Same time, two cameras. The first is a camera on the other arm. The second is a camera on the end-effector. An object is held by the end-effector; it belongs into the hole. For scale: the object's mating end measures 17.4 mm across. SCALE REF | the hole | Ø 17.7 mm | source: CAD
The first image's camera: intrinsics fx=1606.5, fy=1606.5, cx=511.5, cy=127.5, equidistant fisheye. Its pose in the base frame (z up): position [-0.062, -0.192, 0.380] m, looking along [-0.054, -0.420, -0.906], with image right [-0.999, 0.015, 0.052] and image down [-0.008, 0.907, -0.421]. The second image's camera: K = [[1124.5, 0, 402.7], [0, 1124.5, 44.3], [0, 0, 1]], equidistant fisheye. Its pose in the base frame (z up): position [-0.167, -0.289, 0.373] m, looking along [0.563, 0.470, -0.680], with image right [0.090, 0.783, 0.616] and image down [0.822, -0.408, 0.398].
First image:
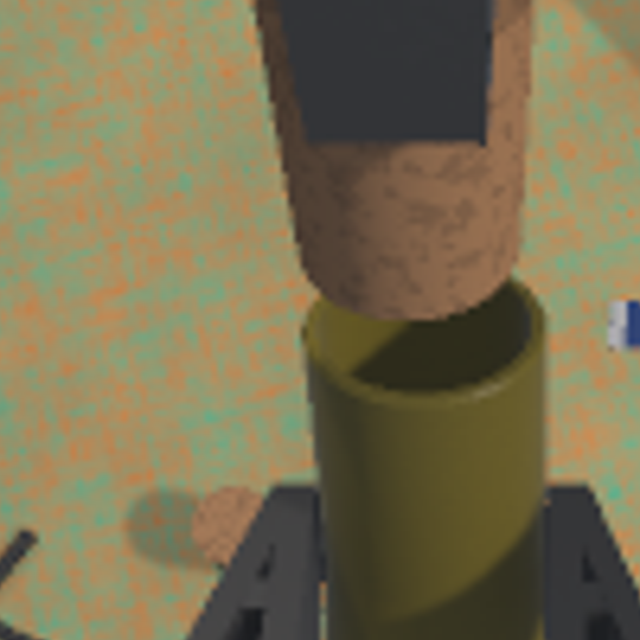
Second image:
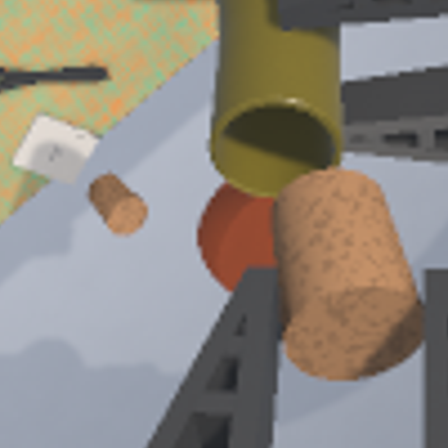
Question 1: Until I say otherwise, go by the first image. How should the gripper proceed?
Swing the object's rear end 7° away from the camera, pivoting on its leading end. Shift the object 1 mm right and 7 mm away from the camera. Then push it straight in.
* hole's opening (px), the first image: (424, 323)
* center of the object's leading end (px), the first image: (409, 242)
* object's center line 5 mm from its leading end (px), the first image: (406, 190)
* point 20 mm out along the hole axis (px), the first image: (415, 112)
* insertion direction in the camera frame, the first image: [0.00, 0.86, 0.51]
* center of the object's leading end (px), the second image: (328, 212)
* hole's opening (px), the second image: (276, 151)
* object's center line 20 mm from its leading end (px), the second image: (352, 319)
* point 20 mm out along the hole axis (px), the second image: (274, 248)
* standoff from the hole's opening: 13 mm
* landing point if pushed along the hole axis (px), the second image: (326, 149)
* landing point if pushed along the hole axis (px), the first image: (416, 382)
